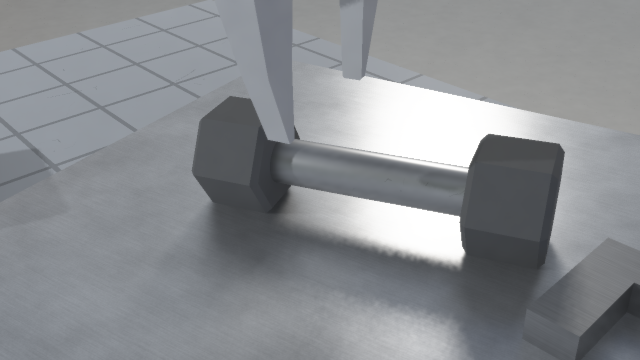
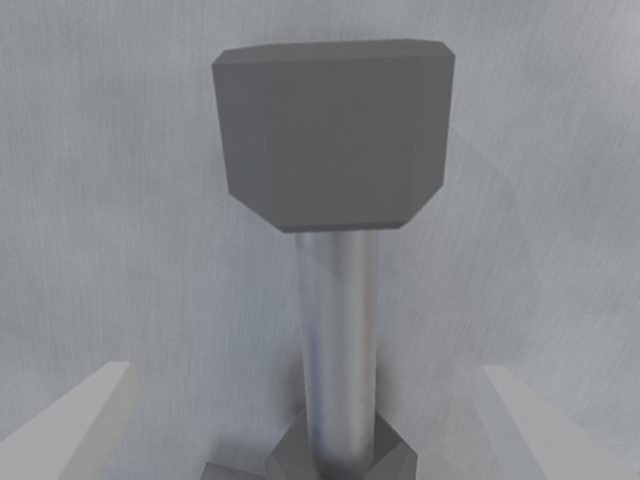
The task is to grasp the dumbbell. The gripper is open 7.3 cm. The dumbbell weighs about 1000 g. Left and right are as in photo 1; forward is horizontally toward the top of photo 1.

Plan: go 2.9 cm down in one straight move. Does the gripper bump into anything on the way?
No.
